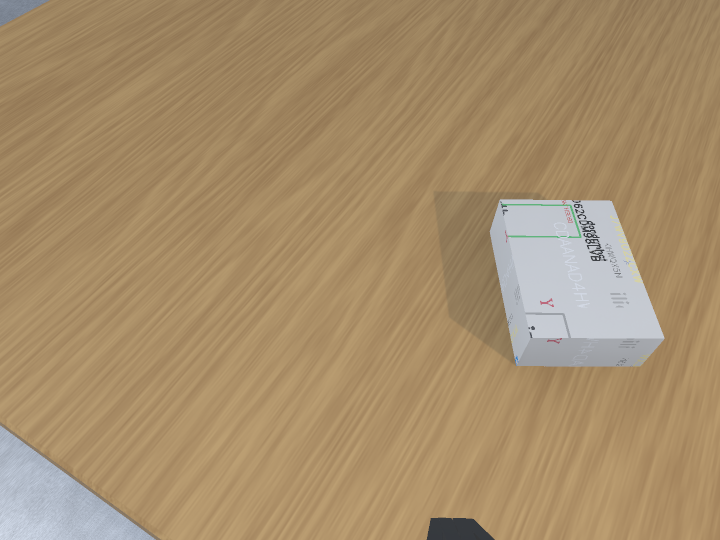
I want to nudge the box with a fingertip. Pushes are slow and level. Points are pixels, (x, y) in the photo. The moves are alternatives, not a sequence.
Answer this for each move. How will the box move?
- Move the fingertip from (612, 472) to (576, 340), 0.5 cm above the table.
It slides along with almost no turn.
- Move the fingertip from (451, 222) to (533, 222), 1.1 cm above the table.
It slides, and turns clockwise by about 25° (seen from above).
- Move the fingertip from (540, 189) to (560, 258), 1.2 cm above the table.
It slides along with almost no turn.
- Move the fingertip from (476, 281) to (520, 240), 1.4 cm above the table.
It slides, and turns clockwise by about 20° (seen from above).
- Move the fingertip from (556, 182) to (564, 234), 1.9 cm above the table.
It slides along with almost no turn.
